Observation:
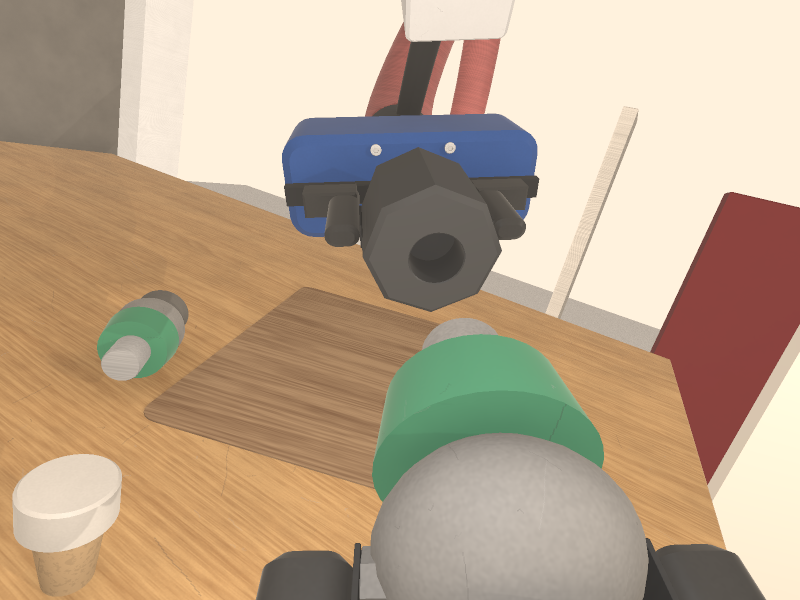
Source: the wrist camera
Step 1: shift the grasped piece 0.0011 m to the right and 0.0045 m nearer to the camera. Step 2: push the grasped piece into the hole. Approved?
No. That move goes the wrong way. Tilt the grasped piece's rear end 4° to the right, pivoting on its tip. Shift the grasped piece 0.0011 m to the right and 0.0045 m further from the camera. Then slide it straight in.

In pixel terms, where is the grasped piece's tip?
(461, 348)

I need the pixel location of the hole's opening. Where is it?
(436, 259)

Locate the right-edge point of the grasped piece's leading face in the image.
(497, 338)

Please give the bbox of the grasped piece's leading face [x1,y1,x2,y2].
[423, 318, 498, 376]

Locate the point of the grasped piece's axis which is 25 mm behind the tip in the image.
(477, 429)

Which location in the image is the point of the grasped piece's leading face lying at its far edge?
(469, 374)

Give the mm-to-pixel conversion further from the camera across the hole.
2.5

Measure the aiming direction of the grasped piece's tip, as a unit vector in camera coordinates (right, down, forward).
[-0.02, -0.55, 0.84]

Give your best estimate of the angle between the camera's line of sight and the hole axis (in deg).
29°

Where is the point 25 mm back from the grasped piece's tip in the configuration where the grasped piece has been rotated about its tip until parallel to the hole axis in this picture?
(485, 428)

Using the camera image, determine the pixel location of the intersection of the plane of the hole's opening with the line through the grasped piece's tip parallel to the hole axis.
(430, 249)

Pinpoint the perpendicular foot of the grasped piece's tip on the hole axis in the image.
(469, 360)
